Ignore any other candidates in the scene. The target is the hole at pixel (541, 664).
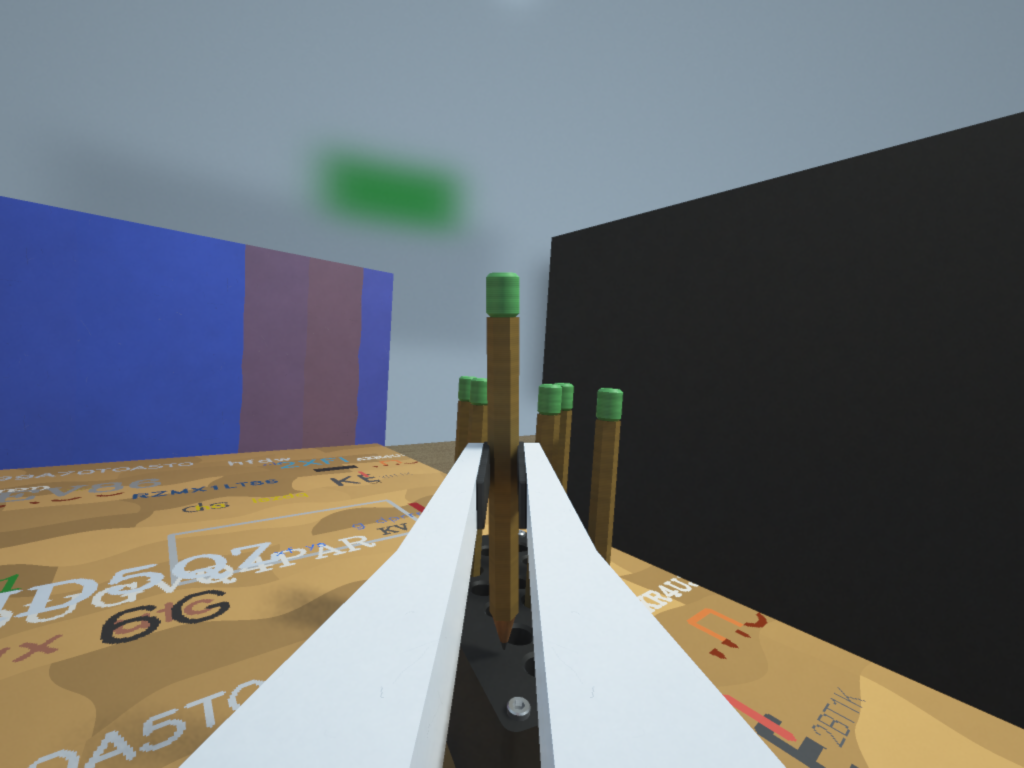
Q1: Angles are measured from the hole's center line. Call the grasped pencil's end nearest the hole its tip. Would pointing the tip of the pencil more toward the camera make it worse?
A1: No

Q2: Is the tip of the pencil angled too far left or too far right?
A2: Too far right

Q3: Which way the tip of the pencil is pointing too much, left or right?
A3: It points too much to the right.

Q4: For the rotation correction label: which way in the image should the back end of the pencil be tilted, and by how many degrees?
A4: Right, 3°

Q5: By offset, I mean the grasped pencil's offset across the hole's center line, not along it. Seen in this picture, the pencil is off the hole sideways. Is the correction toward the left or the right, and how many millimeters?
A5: Toward the right, 11.3 mm

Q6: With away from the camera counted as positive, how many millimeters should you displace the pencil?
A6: -2.1 mm

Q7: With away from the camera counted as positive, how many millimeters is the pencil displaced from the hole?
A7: 2.1 mm
